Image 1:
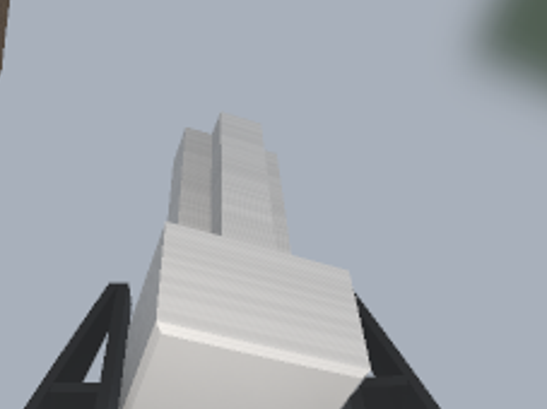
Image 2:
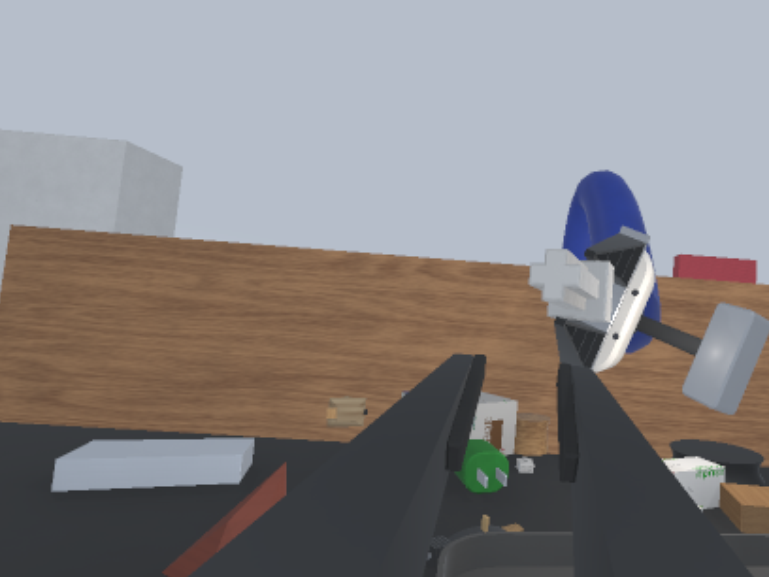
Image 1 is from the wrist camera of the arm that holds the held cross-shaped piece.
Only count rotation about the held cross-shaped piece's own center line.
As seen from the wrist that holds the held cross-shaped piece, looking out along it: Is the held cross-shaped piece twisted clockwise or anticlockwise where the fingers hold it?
Clockwise
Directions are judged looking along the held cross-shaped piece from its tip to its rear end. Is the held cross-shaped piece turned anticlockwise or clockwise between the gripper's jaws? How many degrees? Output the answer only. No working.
20.0 degrees anticlockwise
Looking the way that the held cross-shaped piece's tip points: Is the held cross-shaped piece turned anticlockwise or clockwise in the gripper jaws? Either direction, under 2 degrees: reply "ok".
Clockwise
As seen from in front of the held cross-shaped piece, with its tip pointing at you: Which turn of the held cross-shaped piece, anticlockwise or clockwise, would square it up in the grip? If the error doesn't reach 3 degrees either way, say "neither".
Clockwise
